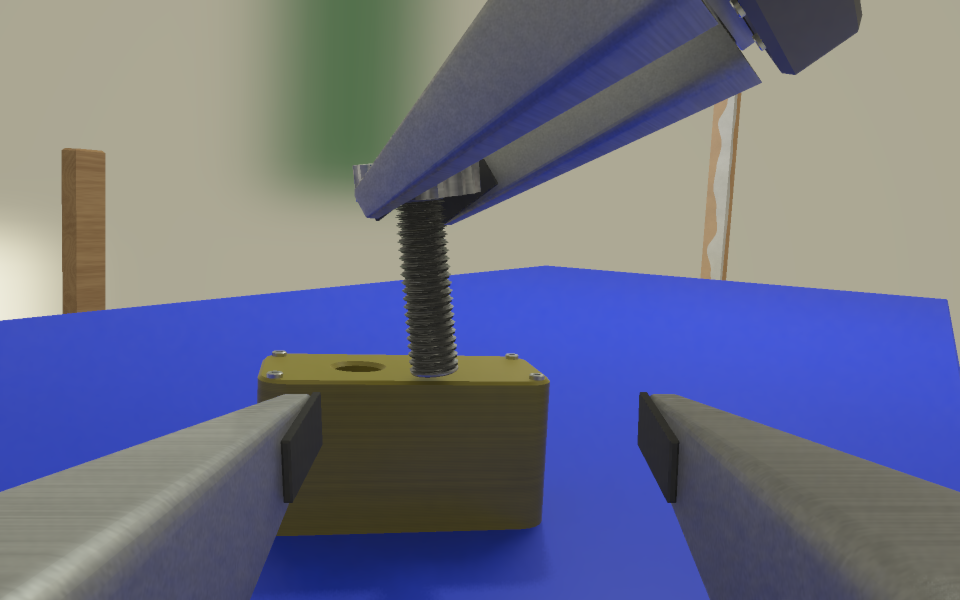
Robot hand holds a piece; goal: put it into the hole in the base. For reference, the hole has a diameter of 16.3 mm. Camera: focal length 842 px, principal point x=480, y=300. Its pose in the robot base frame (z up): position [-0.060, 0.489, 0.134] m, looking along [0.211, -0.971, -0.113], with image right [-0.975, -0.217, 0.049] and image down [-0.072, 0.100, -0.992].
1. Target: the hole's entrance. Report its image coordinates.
x=358, y=366
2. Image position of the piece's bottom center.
x=434, y=371
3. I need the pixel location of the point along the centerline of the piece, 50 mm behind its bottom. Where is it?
x=420, y=214
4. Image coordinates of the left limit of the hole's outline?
x=334, y=365
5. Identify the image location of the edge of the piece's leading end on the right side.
x=457, y=369
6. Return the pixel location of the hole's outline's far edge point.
x=359, y=361
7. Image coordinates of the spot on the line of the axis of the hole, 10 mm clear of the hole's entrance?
x=359, y=337
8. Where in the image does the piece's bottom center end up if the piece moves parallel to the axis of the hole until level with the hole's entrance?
x=434, y=381
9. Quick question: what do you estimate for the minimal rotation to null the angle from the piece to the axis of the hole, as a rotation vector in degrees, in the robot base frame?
[5, -6, 0]
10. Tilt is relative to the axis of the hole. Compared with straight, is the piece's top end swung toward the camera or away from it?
The top end is swung toward the camera.
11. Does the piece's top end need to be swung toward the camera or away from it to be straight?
The top end needs to be swung away from the camera.
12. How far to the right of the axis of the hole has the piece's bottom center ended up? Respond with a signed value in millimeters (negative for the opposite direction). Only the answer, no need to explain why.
25
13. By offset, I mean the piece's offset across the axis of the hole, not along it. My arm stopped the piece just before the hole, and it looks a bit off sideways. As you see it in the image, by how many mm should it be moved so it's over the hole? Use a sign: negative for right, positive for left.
+25 mm
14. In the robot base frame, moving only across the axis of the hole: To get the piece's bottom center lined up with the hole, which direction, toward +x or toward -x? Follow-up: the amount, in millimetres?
+x, 30 mm
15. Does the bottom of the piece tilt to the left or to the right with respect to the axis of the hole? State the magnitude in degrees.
right, 7 degrees
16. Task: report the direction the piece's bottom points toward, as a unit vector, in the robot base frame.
[-0.11, -0.09, -0.99]
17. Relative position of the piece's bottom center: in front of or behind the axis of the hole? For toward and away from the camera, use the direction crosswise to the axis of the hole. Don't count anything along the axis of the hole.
in front
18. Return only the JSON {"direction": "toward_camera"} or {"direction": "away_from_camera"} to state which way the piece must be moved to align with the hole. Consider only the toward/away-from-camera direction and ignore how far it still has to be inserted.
{"direction": "away_from_camera"}
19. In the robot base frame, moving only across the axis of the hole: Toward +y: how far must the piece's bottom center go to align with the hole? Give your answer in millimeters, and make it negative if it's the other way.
-12
